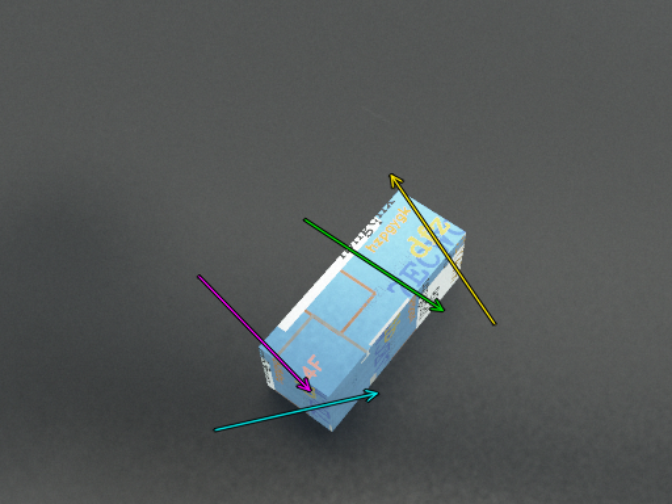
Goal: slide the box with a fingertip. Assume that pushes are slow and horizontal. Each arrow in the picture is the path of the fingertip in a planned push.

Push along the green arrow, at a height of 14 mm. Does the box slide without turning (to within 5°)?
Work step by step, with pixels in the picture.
The push goes from (305, 219) to (442, 310).
In the picture, it goes mostly right.
The center of mass is at (366, 309).
The push's line passes above the center of mass.
Pushing right, above the center of mass, turns it clockwise.
Answer: No
